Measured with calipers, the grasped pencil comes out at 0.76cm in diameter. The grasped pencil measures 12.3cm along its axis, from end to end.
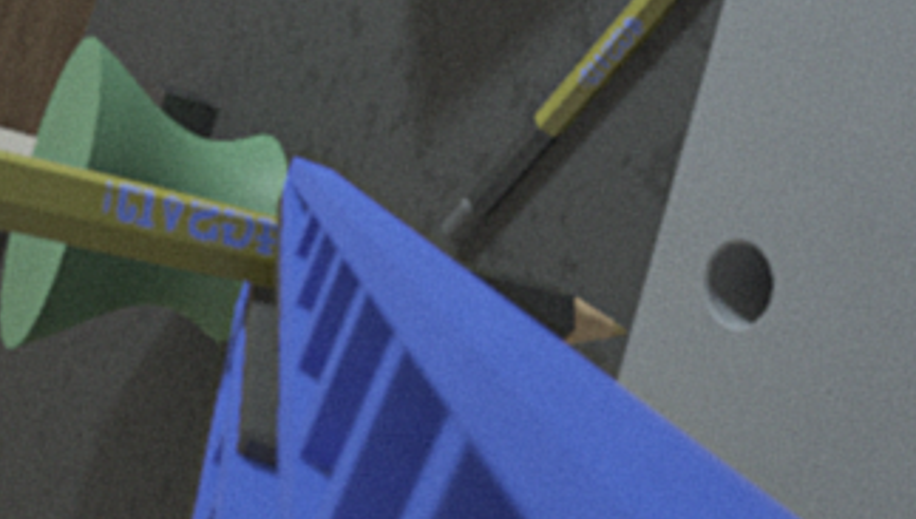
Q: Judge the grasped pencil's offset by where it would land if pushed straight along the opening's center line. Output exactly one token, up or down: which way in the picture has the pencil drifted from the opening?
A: down

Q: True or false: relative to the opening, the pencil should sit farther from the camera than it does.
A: False

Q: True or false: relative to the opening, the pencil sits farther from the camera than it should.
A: True

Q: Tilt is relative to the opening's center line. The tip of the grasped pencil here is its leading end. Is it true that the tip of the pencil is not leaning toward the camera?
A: Yes

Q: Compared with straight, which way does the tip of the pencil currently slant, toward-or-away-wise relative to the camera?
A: Away from the camera
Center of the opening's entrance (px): (737, 284)
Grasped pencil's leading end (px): (623, 332)
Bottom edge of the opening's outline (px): (735, 326)
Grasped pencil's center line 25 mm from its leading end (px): (453, 293)
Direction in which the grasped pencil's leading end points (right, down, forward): [0.89, 0.25, 0.38]
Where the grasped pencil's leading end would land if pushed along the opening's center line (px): (695, 338)
